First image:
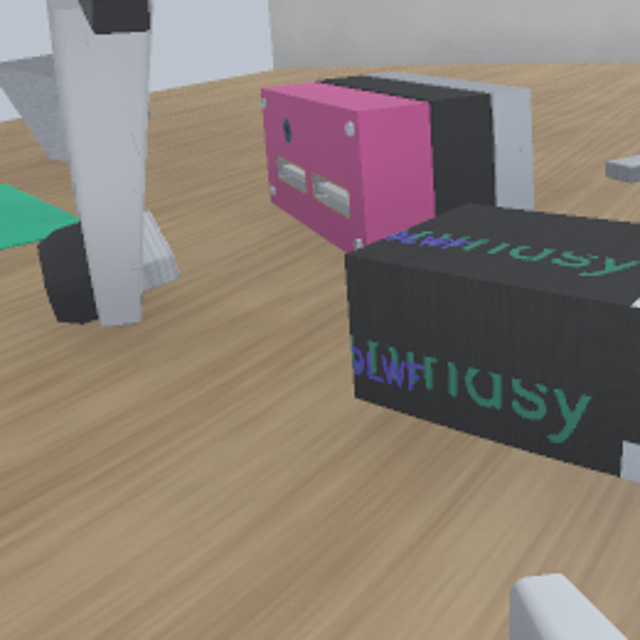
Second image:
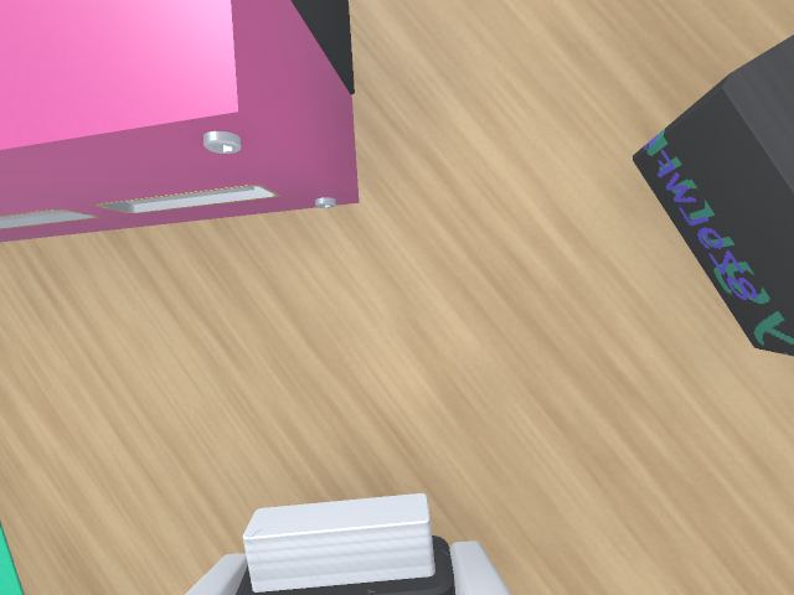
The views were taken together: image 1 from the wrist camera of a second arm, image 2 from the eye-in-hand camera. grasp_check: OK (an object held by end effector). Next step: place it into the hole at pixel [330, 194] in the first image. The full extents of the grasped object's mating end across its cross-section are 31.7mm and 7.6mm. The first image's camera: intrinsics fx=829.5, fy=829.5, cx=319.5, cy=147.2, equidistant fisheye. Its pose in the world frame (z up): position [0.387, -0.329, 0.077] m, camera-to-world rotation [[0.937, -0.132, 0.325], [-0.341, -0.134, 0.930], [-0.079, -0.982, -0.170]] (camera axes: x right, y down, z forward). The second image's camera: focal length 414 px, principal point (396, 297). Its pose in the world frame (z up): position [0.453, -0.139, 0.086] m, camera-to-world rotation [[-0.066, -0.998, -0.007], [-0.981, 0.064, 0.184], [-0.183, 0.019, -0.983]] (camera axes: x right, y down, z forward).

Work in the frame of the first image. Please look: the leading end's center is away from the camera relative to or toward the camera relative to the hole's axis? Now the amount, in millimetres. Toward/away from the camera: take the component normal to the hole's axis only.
Toward, 24 mm
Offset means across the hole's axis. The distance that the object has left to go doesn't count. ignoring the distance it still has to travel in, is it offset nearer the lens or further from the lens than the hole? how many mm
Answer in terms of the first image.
nearer the lens, 24 mm
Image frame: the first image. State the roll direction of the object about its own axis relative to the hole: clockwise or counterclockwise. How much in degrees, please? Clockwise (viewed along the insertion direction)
Clockwise, 10 degrees
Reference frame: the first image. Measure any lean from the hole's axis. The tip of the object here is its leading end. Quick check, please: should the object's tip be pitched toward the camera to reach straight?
No
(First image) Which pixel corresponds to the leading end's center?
(163, 242)
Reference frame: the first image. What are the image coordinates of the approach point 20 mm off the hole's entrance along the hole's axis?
(269, 204)
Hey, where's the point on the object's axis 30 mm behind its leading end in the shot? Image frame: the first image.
(58, 277)
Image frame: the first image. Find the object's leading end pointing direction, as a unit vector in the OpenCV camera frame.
[0.91, -0.30, 0.29]
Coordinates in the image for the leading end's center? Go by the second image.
(338, 514)
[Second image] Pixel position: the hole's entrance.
(188, 200)
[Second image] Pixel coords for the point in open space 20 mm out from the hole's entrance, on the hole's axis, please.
(195, 308)
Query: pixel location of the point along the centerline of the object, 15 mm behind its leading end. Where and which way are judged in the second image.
(348, 587)
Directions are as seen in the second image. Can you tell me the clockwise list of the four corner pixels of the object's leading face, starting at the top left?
(255, 507), (427, 491), (430, 521), (240, 538)
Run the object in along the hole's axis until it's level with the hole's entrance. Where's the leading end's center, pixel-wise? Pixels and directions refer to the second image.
(316, 184)
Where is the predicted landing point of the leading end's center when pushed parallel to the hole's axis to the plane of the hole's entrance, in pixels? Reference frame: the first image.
(360, 210)
